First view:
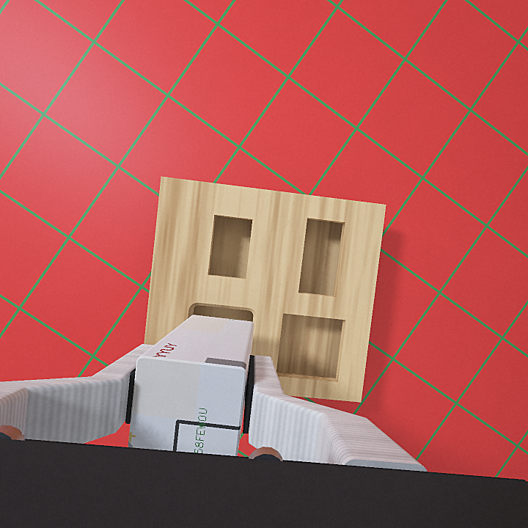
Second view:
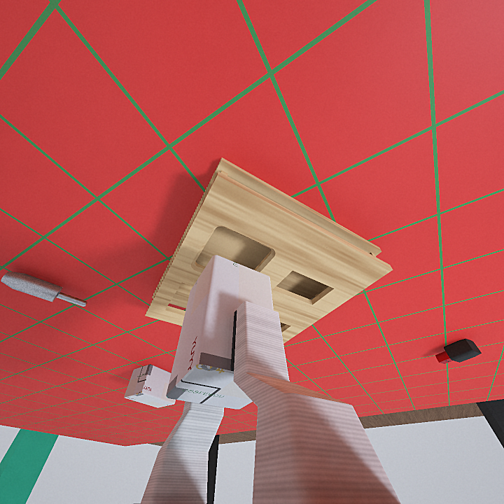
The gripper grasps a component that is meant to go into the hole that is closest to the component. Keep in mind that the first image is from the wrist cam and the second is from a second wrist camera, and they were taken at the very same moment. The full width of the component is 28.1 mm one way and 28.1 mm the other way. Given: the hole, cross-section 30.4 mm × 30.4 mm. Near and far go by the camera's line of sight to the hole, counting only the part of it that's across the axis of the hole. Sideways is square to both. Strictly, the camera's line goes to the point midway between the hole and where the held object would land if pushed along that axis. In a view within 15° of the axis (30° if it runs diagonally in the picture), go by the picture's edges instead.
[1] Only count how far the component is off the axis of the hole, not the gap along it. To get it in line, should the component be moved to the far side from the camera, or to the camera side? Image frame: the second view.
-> To the camera side, 2 mm.

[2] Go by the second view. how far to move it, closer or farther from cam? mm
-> closer, 2 mm

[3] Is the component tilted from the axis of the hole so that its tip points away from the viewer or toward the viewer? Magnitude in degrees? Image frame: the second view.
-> Away, 2 degrees
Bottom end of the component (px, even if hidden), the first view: (219, 349)
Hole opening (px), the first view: (220, 338)
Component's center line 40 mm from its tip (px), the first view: (191, 405)
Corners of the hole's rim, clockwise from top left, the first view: (192, 305), (253, 311), (247, 371), (186, 366)
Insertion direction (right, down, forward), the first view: [-0.04, -0.03, 1.00]
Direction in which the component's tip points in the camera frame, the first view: [0.01, -0.03, 1.00]
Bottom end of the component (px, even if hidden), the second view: (229, 284)
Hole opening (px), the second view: (232, 260)
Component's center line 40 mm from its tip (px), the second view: (222, 375)
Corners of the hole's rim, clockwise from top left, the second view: (217, 226), (274, 252), (243, 286), (192, 267)
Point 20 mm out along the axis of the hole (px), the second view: (229, 292)
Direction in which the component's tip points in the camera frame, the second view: [-0.02, -0.65, 0.76]
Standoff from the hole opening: 14 mm
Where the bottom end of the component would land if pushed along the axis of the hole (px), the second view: (231, 262)
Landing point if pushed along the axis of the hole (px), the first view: (223, 338)
